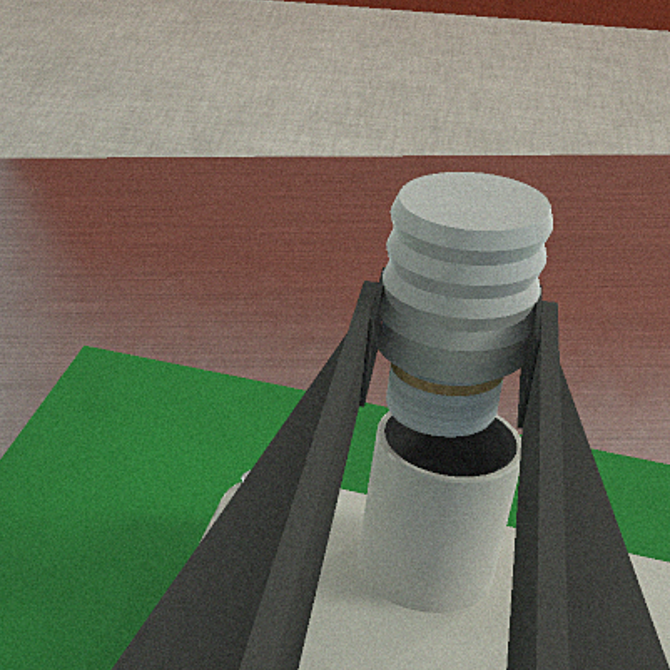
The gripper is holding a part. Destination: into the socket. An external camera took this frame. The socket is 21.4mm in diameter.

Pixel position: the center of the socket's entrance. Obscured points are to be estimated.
[450, 437]

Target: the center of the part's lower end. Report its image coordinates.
[440, 408]

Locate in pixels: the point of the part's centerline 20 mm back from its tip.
[456, 308]

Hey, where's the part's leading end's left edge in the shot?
[388, 400]

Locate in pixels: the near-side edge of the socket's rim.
[443, 471]

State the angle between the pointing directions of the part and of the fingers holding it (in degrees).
90

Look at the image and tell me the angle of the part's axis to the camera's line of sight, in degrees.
59

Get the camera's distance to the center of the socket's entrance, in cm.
24.9 cm

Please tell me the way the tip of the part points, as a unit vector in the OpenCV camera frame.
[0.02, 0.82, 0.57]

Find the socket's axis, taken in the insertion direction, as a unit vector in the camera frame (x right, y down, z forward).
[0.00, 0.80, 0.61]

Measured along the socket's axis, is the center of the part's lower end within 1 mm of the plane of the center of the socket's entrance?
No

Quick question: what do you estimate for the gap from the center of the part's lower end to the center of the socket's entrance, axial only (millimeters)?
6.1

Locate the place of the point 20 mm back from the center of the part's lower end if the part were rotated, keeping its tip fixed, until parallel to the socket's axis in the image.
[459, 310]

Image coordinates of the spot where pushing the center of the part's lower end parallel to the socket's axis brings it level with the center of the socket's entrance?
[435, 436]

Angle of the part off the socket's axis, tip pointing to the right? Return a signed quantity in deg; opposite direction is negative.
2
